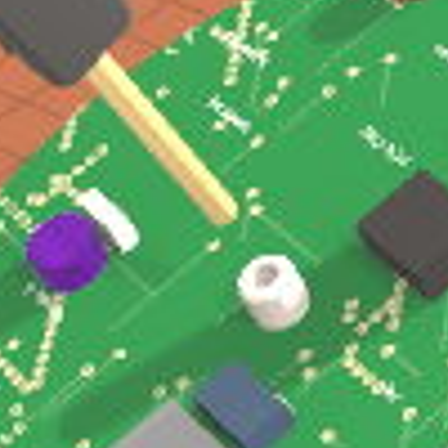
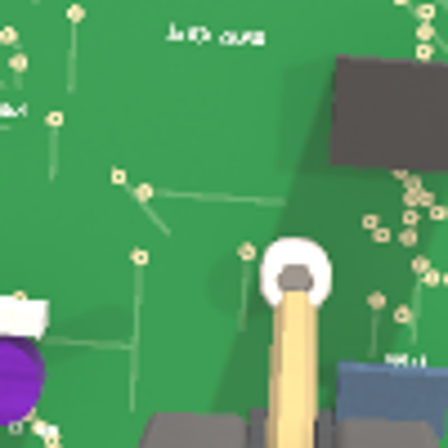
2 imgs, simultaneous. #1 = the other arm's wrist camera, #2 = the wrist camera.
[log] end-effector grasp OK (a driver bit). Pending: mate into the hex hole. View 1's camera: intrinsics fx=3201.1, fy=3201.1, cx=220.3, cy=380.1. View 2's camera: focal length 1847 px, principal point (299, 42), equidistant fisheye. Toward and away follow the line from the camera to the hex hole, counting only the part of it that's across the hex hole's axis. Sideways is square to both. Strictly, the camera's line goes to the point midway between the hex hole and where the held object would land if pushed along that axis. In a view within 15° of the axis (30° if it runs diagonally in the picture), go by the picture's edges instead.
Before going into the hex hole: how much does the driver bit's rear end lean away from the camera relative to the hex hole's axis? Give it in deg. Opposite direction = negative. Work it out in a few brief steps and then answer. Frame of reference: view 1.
If it were straight, the driver bit would be seen about 48° from end-on
It's seen about 47° from end-on
Its rear end leans 48 - 47 = 1° closer to the camera, so its tip points farther from the camera
Answer: -1
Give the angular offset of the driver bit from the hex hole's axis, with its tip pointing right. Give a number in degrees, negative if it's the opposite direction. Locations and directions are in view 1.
7
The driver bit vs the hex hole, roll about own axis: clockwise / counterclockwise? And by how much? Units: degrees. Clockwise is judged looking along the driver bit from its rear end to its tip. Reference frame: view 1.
Can't tell exactly from this view: somewhere between 6° clockwise and 22° counterclockwise. I'd look again from closer, or from another side.
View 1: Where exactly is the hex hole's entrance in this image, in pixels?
(263, 275)
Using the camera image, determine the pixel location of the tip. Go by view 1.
(225, 214)
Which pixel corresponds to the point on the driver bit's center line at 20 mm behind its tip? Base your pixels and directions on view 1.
(117, 89)
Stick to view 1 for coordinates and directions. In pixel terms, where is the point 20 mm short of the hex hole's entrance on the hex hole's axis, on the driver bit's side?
(180, 139)
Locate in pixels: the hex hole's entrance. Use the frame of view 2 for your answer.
(294, 281)
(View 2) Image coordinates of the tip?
(295, 307)
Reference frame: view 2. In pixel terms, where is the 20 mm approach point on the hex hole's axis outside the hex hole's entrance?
(295, 340)
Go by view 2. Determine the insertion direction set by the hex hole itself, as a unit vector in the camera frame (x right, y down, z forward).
[0.00, -0.08, 1.00]
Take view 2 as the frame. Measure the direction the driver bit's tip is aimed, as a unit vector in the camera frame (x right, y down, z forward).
[0.01, -0.20, 0.98]
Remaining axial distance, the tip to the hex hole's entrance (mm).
9.3 mm
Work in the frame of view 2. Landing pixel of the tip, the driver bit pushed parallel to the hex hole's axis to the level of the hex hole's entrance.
(295, 282)
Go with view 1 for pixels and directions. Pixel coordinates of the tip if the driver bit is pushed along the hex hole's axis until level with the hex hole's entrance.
(263, 276)
